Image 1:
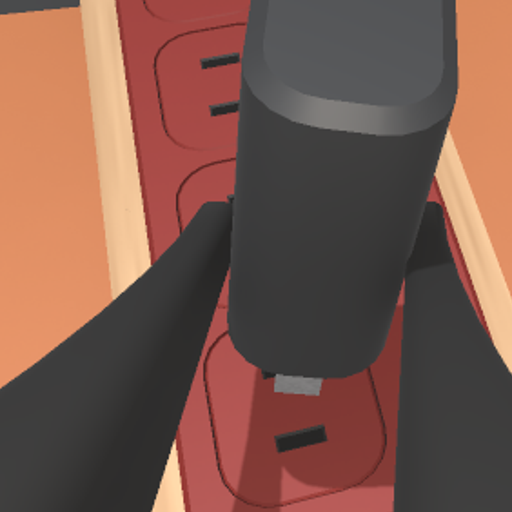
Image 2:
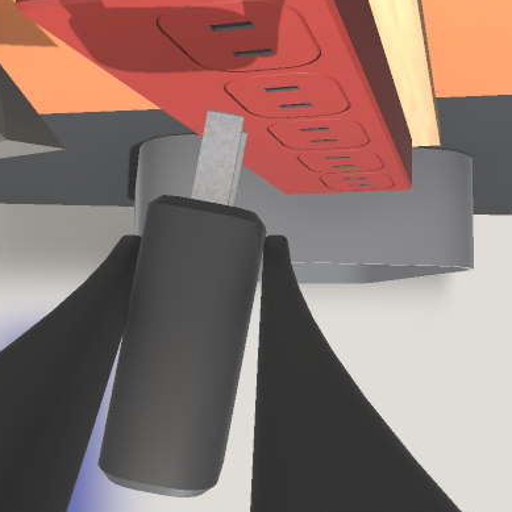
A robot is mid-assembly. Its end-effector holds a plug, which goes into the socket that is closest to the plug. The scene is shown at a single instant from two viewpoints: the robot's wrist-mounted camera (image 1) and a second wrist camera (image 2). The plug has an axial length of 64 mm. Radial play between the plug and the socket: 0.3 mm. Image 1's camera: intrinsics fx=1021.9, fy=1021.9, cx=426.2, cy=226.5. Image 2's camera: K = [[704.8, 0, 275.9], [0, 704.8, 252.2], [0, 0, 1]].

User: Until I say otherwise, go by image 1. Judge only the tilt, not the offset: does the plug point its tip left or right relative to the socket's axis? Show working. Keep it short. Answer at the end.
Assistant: Tip at (299, 351)
50 mm back along its center line: (340, 109)
If it were straight, that would be at (255, 121)
The difference has a component of 85.8 px right
At about 9.54 px/mm, that's 85.8 / 9.54 = 9.0 mm
Its rear end leans asin(9.0 / 50) = 10° that way, so its tip points left
=> left
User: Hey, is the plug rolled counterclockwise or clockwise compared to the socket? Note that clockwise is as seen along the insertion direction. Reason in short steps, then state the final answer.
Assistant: Across its tip, its midline runs from (277, 349) to (321, 353)
Matched to the socket, that would run from (278, 354) to (321, 348)
So it's rolled about 15° clockwise
=> clockwise
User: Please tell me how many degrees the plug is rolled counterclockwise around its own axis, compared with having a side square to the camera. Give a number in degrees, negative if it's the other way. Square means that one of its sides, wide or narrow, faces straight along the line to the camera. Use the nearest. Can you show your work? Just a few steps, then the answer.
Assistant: Across its tip, its midline runs from (277, 349) to (321, 353)
Square to the camera, that would run from (278, 347) to (321, 354)
So it's rolled about 4° counterclockwise
=> 4
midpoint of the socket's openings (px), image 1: (293, 401)
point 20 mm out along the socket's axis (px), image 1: (279, 338)
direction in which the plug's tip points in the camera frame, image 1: [-0.18, 0.61, 0.77]
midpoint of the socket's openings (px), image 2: (243, 40)
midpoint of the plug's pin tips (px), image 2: (229, 121)
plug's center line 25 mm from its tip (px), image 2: (203, 256)
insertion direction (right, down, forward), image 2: [0.01, -1.00, 0.09]
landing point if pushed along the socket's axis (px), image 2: (230, 42)
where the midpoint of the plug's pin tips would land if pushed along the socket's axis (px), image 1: (308, 396)
